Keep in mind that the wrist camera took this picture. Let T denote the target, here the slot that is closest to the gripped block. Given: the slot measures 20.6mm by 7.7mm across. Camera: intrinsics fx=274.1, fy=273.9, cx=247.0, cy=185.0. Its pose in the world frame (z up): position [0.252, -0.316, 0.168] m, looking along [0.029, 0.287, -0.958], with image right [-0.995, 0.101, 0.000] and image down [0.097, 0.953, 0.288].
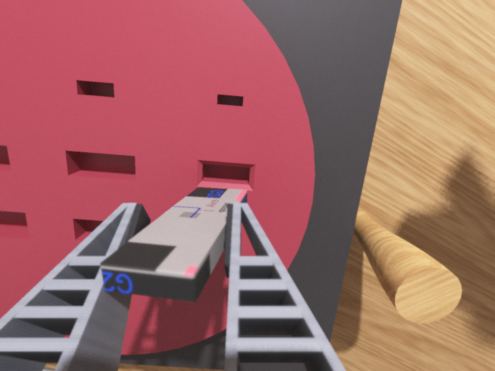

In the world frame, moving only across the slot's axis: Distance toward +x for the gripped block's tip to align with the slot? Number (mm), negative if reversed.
-0.5
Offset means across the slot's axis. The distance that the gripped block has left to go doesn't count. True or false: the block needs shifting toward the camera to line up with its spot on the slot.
True
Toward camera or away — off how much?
3.9 mm away from the camera.
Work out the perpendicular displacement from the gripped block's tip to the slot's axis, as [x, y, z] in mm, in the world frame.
[-0.5, -4.1, 0.0]
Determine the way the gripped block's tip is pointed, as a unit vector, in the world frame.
[-0.18, 0.04, -0.98]
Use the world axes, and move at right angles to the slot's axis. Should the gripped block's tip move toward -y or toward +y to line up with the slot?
-y
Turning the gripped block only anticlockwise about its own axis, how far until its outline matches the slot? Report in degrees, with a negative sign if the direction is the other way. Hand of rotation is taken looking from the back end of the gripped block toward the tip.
-5
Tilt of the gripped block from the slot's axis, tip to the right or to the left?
Right
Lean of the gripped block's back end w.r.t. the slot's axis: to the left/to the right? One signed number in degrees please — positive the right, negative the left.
-10
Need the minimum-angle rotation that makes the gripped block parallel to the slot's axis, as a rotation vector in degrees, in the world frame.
[-2, -10, 0]
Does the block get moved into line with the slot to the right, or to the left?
left
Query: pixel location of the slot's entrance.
(225,175)
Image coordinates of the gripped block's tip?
(222,196)
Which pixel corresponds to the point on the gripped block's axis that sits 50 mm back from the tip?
(158,269)
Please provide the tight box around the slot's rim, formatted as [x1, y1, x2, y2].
[201, 164, 250, 186]
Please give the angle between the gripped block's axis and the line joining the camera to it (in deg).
24 degrees
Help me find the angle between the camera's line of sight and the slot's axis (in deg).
15 degrees
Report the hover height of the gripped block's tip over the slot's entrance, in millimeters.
15.0 mm
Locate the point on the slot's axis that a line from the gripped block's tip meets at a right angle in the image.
(222,185)
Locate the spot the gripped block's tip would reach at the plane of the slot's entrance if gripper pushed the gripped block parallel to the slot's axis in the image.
(225,184)
